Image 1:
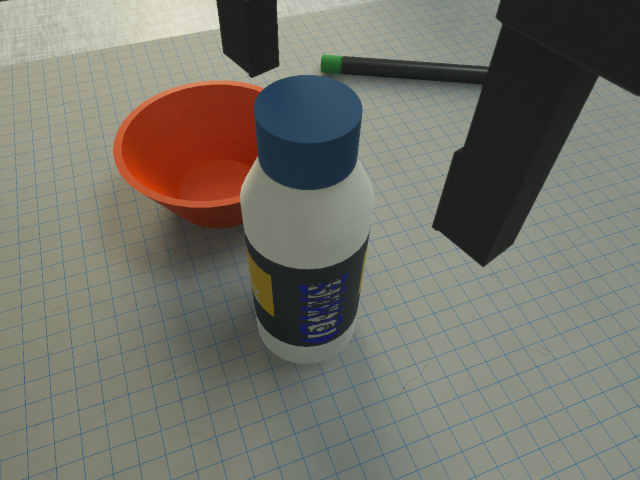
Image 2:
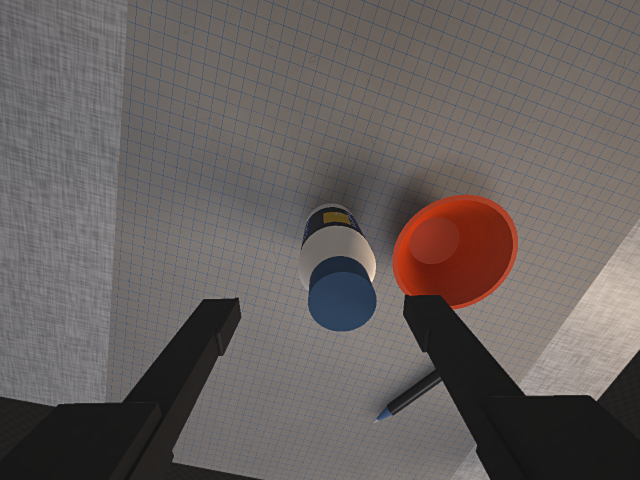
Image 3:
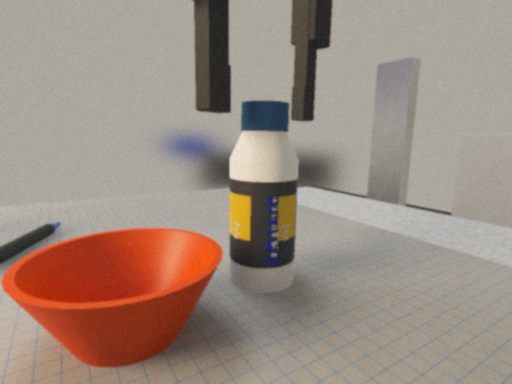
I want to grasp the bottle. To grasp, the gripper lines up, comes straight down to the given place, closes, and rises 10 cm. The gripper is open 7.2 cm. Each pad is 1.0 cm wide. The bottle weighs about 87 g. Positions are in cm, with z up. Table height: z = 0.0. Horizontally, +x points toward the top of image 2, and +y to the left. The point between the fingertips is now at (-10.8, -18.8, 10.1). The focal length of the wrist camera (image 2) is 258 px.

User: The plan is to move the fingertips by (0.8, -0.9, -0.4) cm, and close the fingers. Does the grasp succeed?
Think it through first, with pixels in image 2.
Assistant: Open fingertips: (261, 286) and (423, 283)
Their height above the table: 9.7 cm
Way in: clear.
The fingers overlap it by 1.1 cm from their tips.
Width at the pads: 2.7 cm
Once gripped, the pads press on it head-on.
Weight: about 87 g
Center of mass: (334, 250), 0.2 cm horizontally from the middle of where it's gripped
The pads can hold that.
Answer: Yes
